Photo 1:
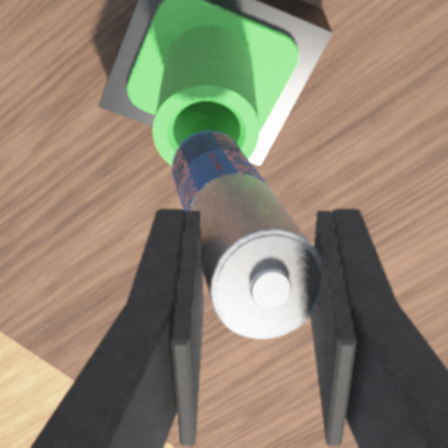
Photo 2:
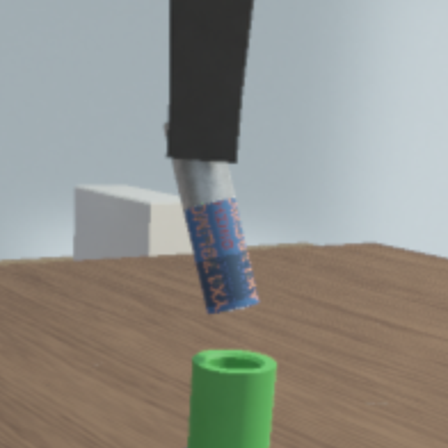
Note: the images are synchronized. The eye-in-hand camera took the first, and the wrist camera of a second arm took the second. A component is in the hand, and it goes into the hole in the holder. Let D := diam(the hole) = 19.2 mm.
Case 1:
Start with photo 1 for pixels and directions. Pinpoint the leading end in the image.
(207, 165)

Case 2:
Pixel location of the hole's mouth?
(206, 133)

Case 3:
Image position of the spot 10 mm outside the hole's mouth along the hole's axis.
(206, 152)

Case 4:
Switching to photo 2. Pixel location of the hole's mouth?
(234, 361)

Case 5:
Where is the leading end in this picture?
(233, 309)

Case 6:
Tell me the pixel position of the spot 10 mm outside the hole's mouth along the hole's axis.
(236, 333)

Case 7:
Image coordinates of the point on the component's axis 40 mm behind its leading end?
(206, 193)

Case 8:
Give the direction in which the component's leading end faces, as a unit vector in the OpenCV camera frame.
[0.23, 0.96, 0.17]

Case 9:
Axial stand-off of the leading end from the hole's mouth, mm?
18.4 mm

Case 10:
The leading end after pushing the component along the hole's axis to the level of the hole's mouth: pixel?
(229, 360)

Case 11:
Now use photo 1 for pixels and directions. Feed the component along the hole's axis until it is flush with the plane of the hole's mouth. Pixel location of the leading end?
(208, 128)

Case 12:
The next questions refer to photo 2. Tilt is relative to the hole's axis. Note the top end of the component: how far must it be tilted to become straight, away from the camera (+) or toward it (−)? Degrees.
-10°

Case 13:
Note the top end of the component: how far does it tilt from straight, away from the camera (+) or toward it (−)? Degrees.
10°

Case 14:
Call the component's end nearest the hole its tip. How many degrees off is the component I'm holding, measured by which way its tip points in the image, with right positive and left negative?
17°

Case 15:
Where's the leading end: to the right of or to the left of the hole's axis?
Left

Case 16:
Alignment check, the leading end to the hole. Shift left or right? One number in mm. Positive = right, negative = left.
1.7
